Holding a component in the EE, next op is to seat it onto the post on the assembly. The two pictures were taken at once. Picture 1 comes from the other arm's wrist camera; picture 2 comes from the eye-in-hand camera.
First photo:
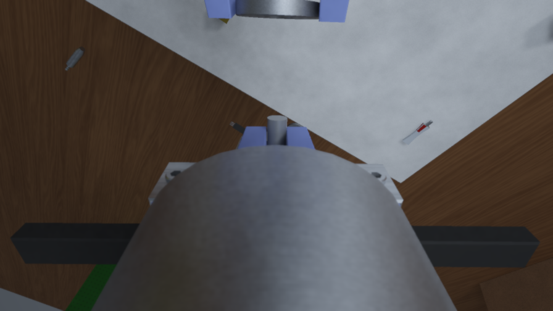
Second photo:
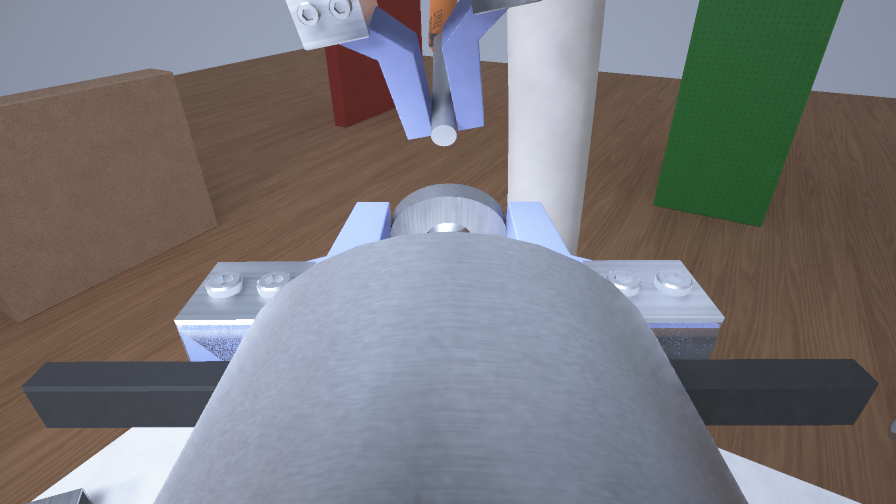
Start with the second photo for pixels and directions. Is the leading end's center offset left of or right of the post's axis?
Right
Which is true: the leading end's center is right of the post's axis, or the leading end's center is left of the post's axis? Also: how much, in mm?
Right, 1.2 mm
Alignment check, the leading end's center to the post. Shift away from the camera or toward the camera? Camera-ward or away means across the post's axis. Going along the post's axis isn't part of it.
Toward
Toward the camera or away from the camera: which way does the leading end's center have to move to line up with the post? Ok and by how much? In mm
Toward, 1.4 mm
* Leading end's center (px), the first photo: (278, 17)
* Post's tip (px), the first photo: (277, 117)
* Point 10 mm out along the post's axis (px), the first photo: (278, 90)
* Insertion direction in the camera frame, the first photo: [-0.03, 0.92, 0.39]
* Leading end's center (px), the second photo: (448, 225)
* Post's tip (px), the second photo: (443, 135)
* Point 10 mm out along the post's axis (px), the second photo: (443, 158)
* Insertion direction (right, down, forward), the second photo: [-0.01, -0.77, 0.64]
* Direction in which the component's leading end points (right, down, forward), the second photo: [0.00, -0.77, 0.64]
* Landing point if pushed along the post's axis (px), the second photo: (447, 139)
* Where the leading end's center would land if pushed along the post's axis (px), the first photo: (274, 116)
